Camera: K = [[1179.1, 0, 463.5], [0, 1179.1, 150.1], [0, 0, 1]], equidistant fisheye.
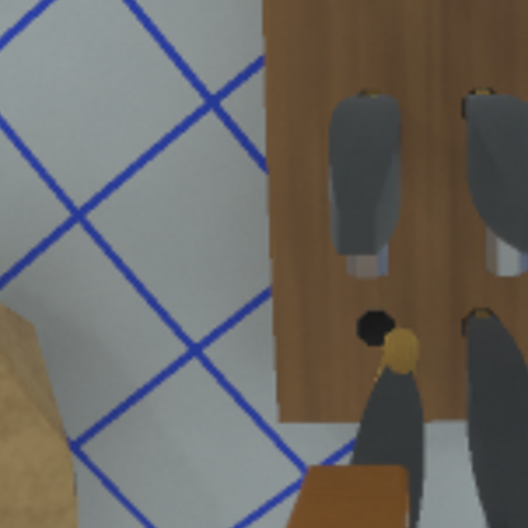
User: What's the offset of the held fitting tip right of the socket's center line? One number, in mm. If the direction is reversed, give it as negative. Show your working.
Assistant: Tip at (400, 343), socket at (376, 328)
Gap along the axis ≈ 6.9 mm
Pushed straight in, it lands at (400, 327)
Its miss has a component of 24.5 px right
Scale that way ≈ 6.8 px/mm
Offset = 24.5 / 6.8 = 3.6 mm
So: 3.6
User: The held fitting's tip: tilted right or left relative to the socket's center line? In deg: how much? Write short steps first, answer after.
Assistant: Tip at (400, 343)
30 mm back along its center line: (388, 430)
If it were straight, that would be at (402, 430)
The difference has a component of 14.7 px left
At about 8.52 px/mm, that's 14.7 / 8.52 = 1.7 mm
Its rear end leans asin(1.7 / 30) = 3° that way, so its tip points right
So: Right, 3°
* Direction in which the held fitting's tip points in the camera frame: [0.00, -0.18, 0.98]
